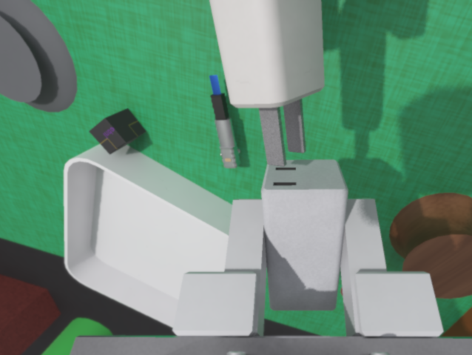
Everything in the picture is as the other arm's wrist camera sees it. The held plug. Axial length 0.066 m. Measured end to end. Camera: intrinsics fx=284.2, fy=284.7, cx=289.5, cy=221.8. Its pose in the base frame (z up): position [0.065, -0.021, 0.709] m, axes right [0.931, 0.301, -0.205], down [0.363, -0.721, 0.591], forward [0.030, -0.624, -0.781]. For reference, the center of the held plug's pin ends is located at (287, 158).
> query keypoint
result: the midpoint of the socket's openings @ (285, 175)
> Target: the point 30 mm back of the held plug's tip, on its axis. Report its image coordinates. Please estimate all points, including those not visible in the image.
(275, 52)
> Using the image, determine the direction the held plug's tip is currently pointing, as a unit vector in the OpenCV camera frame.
[0.11, 0.84, 0.52]
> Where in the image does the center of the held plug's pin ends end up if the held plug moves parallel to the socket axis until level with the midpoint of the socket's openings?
(287, 173)
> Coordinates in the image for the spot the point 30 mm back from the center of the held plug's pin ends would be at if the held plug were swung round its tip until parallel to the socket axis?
(285, 52)
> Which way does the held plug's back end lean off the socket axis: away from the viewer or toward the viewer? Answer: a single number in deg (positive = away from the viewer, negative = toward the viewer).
0.3
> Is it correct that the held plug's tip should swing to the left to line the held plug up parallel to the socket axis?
Yes
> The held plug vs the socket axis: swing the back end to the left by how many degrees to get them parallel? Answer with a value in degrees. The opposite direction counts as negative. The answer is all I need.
-5.4
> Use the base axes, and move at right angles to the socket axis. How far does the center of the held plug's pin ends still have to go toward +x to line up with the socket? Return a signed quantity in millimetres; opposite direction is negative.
-0.4
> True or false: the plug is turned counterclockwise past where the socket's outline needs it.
False
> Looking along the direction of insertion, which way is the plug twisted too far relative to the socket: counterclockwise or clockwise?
clockwise
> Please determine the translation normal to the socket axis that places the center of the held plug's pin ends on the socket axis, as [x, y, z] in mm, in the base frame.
[-0.4, 0.1, 2.4]
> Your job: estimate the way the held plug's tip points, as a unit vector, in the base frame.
[0.42, -0.90, 0.07]
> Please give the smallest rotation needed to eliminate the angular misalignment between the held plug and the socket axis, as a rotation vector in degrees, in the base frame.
[-1, -1, -5]
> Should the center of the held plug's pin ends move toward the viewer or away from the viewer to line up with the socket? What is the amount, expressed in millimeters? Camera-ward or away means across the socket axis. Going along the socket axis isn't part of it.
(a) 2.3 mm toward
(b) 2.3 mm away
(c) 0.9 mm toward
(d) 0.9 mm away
a
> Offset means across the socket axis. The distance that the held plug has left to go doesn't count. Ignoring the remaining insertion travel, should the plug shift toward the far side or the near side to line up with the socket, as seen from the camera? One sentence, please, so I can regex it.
It should shift toward the near side.
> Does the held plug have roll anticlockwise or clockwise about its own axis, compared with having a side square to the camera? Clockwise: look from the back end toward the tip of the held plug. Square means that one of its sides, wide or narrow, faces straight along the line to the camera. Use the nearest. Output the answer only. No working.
Clockwise
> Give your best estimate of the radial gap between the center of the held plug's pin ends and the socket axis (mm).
2.5 mm
